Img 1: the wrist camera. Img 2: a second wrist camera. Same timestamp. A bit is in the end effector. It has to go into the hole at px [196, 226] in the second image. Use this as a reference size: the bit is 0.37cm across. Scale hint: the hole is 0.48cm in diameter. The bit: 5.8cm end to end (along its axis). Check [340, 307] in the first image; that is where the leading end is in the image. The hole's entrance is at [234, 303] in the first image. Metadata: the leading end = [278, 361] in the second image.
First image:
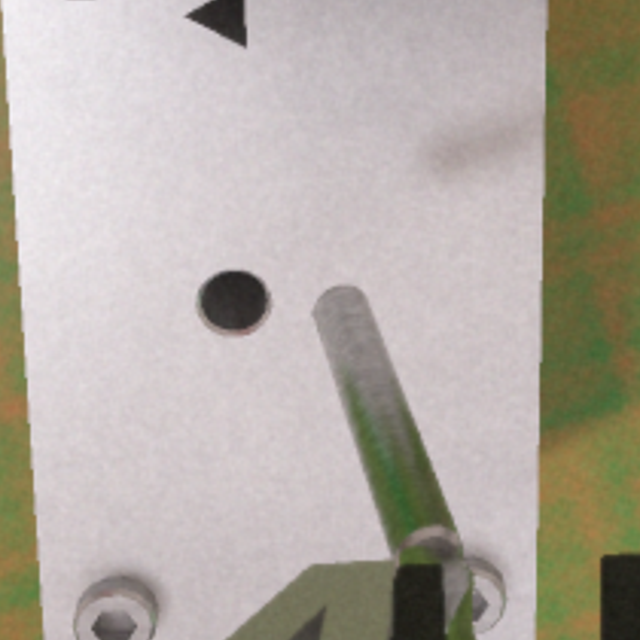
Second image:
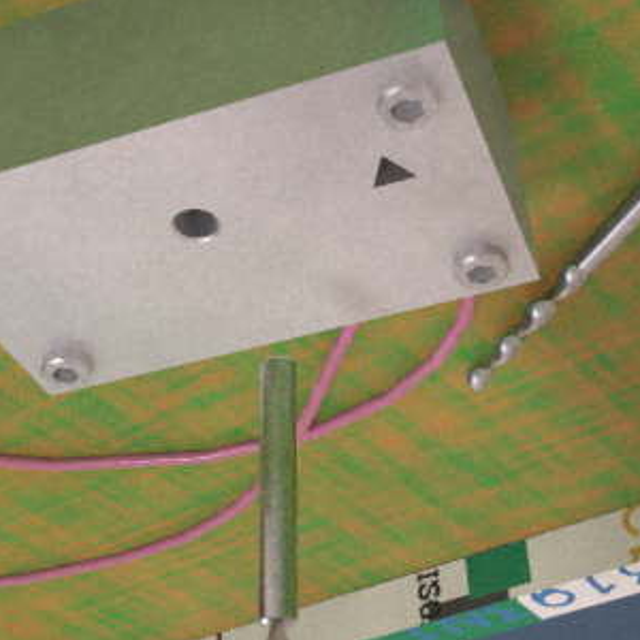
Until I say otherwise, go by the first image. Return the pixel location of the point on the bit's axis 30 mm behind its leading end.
[447, 609]
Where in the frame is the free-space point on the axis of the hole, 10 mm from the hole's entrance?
[223, 370]
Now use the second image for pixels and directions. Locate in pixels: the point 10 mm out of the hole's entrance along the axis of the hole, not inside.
[190, 300]
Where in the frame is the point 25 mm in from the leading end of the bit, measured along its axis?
[278, 613]
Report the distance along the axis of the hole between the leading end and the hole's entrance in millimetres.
14.1 mm
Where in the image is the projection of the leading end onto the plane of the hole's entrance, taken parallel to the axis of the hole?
[279, 256]
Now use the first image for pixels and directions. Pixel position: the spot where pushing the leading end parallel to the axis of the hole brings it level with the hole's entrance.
[342, 218]
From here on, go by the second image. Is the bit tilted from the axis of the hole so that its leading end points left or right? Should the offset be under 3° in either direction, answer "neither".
neither
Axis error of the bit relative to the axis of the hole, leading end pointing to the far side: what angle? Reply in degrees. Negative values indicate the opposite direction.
-11
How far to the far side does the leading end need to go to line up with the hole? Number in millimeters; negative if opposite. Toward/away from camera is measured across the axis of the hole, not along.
-4.4
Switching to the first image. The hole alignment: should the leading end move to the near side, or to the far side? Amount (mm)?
Far side, 7.2 mm
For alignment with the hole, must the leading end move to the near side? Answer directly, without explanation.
No
